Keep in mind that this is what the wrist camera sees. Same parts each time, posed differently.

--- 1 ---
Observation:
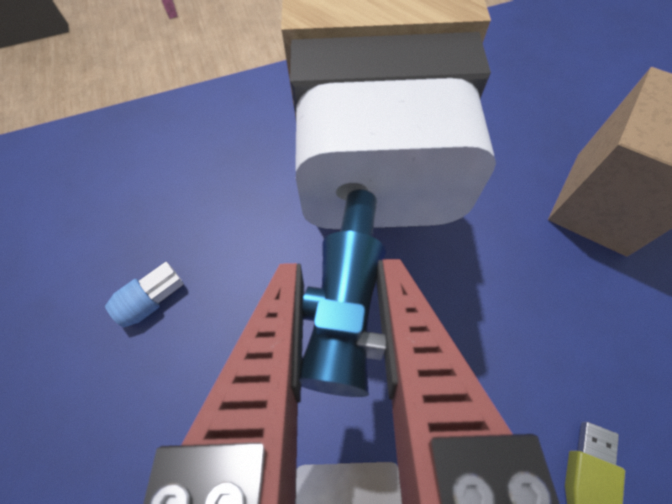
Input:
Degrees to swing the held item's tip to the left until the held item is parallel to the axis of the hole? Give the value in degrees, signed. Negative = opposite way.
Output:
11
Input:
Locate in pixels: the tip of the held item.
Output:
x=362, y=198

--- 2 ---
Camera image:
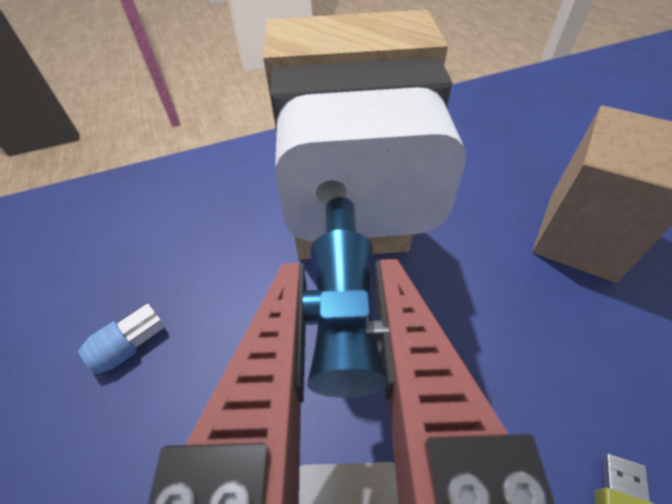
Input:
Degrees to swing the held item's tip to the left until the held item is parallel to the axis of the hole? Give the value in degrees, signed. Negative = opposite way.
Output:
3
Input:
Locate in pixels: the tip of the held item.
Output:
x=339, y=207

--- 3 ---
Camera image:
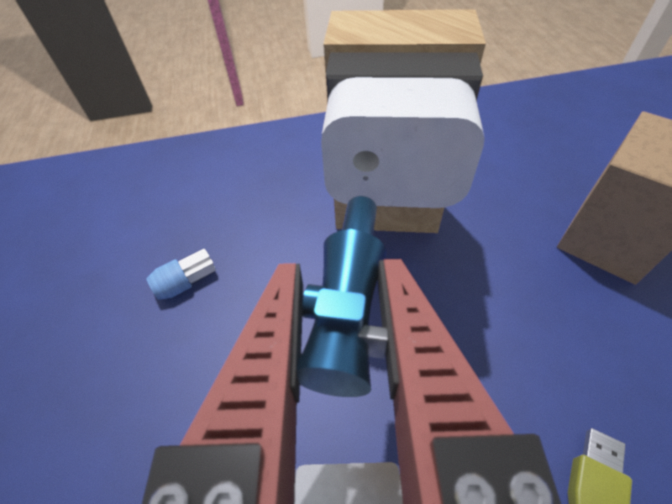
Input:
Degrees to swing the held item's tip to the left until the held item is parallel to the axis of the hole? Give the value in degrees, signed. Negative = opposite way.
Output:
4
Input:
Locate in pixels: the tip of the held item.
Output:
x=362, y=206

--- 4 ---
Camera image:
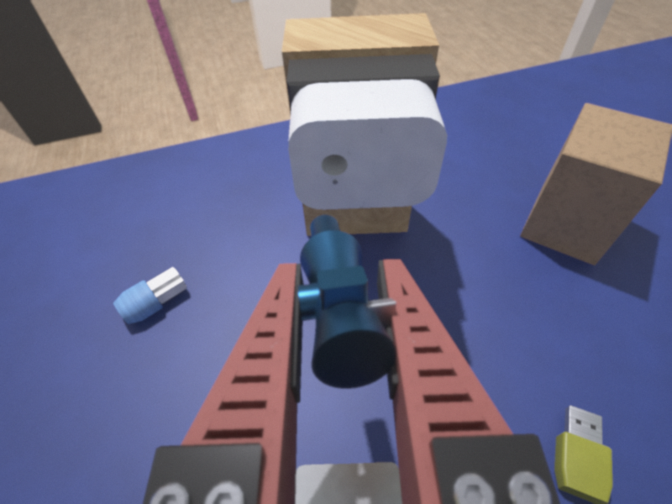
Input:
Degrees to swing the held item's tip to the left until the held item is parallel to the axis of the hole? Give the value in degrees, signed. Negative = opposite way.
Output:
-7
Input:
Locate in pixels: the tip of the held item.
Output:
x=324, y=226

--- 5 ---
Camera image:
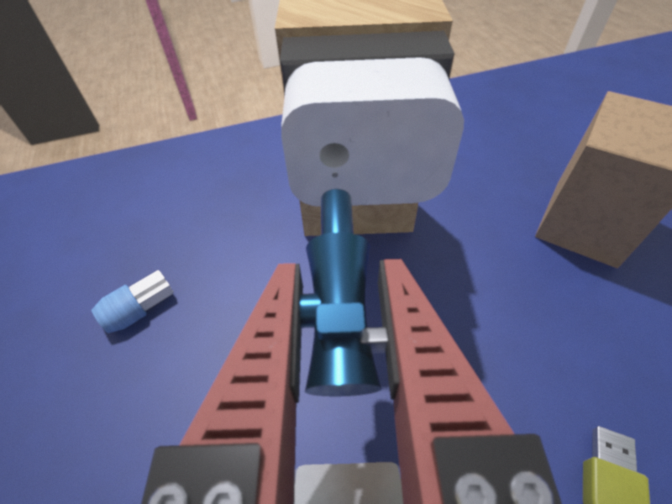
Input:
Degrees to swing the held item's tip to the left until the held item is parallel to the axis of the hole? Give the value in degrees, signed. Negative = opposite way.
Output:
0
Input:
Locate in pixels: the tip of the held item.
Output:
x=336, y=197

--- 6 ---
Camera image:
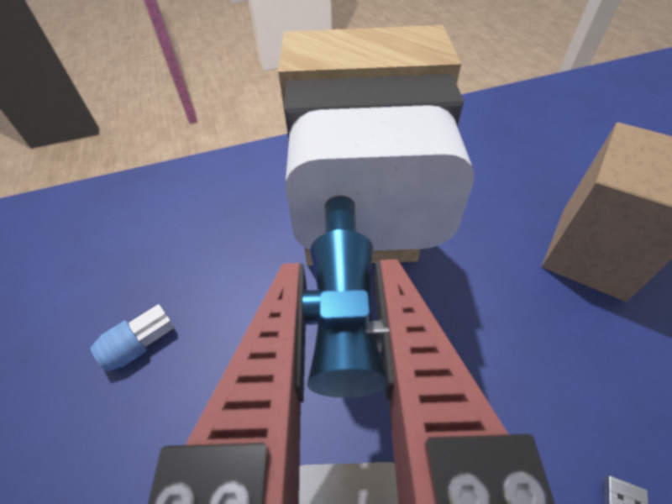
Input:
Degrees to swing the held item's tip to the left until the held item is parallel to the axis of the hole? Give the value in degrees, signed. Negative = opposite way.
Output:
0
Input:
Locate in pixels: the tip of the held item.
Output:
x=339, y=207

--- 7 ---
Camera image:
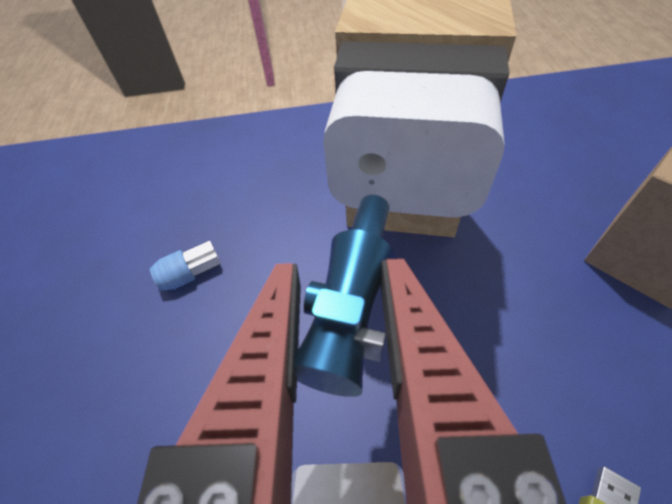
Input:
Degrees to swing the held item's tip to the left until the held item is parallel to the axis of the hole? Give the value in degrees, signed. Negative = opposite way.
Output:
5
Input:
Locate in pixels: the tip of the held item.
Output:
x=375, y=204

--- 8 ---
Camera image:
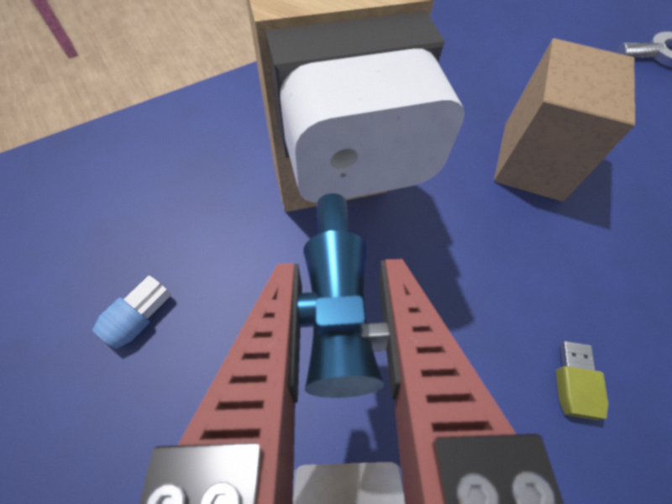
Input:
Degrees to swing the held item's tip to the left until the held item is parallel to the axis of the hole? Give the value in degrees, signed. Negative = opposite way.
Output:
9
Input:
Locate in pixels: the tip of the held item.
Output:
x=331, y=202
